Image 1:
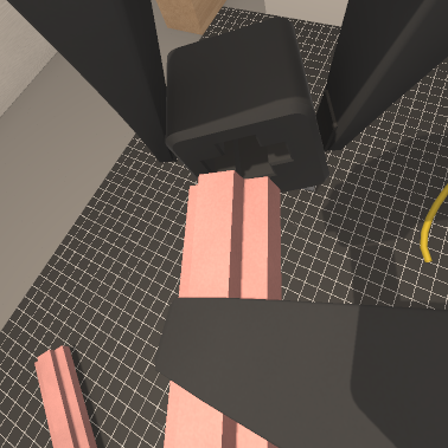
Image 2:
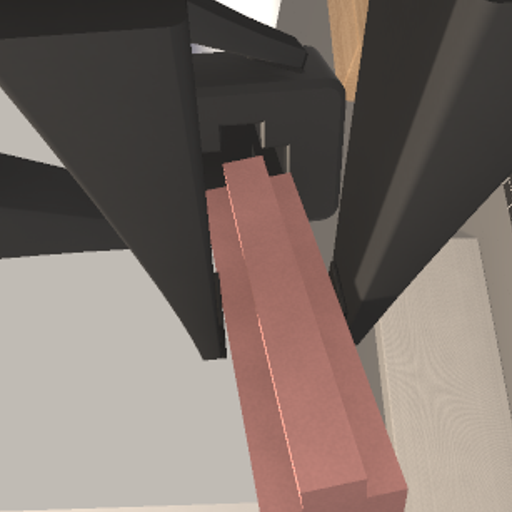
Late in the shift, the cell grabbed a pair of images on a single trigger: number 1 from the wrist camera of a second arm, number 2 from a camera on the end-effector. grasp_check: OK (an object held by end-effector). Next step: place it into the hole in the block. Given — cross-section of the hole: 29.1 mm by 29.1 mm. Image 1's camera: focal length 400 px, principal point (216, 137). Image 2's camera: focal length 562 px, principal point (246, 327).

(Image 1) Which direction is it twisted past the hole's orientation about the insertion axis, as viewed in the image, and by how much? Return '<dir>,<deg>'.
counterclockwise,7
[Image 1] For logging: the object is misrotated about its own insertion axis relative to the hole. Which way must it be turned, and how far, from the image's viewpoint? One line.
clockwise 7 degrees
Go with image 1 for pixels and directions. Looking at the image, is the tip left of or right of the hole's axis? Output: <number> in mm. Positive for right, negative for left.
-5.6
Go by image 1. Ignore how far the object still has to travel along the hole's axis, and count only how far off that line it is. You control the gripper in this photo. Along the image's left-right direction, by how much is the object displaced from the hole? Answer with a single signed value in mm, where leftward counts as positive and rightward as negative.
+5.6 mm
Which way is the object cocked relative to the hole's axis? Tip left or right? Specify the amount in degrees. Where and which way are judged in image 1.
7° right
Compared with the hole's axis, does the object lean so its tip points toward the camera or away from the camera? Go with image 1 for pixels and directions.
toward
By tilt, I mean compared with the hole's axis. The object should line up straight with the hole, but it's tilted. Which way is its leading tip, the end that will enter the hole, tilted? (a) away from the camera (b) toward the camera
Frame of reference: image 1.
b
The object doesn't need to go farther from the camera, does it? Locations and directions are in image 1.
No, it doesn't.
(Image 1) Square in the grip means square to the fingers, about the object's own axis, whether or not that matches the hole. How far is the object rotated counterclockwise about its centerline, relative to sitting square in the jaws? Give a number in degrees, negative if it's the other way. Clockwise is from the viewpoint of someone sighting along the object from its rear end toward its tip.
+6
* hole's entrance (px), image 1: (247, 160)
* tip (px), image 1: (234, 187)
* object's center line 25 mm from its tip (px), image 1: (231, 261)
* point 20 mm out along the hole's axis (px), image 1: (253, 213)
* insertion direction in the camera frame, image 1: [-0.06, -0.83, 0.55]
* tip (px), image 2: (248, 198)
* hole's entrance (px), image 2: (243, 169)
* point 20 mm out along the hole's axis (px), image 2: (249, 197)
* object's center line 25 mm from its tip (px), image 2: (262, 247)
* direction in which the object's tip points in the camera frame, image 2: [-0.16, -0.74, 0.66]
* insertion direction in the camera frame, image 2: [-0.10, -0.64, 0.76]
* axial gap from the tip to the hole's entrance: 9.0 mm
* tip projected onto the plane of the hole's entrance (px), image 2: (246, 185)
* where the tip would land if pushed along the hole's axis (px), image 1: (232, 165)
